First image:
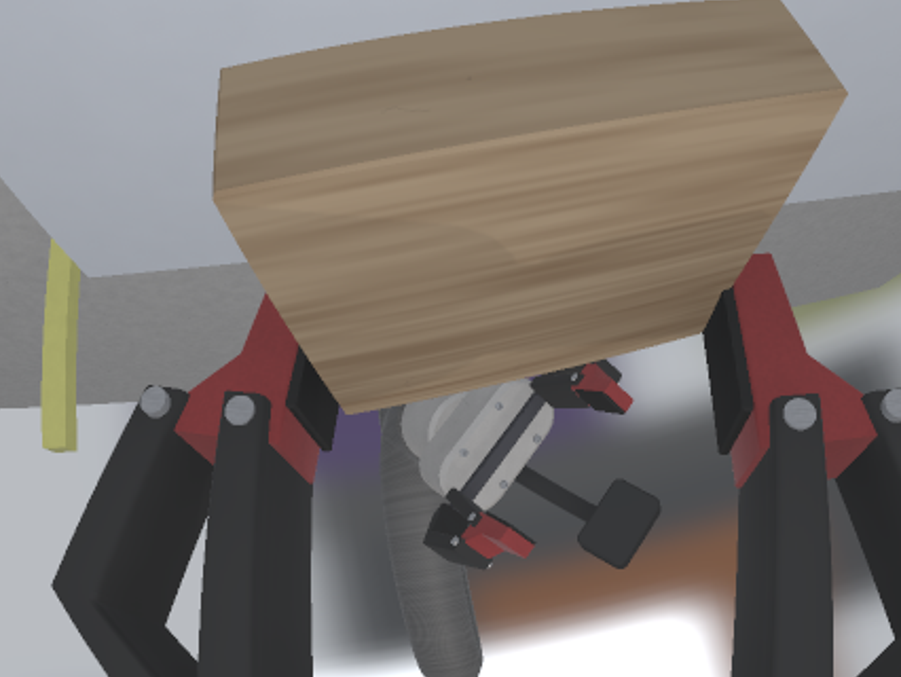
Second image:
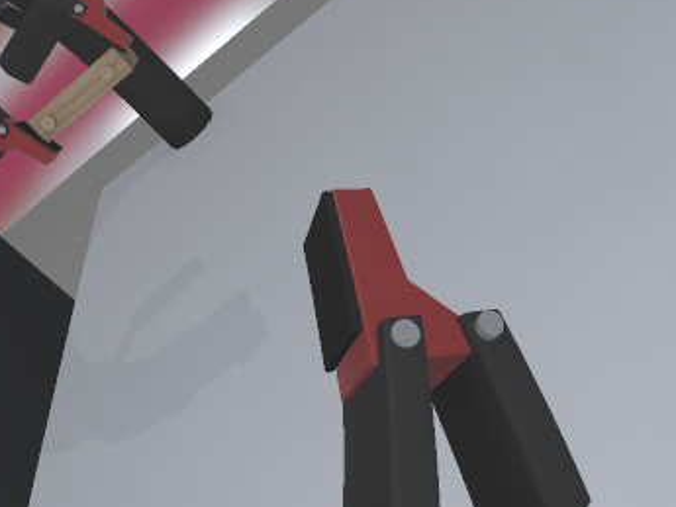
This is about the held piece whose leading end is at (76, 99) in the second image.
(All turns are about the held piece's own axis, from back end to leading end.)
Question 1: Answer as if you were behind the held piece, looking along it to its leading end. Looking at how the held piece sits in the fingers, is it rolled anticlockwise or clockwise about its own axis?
Anticlockwise

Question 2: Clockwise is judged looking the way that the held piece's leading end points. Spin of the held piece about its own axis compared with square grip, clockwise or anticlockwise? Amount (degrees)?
Anticlockwise, 16 deg

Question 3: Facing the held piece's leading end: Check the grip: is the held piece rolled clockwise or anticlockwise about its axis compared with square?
Clockwise

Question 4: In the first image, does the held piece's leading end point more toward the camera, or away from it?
Away
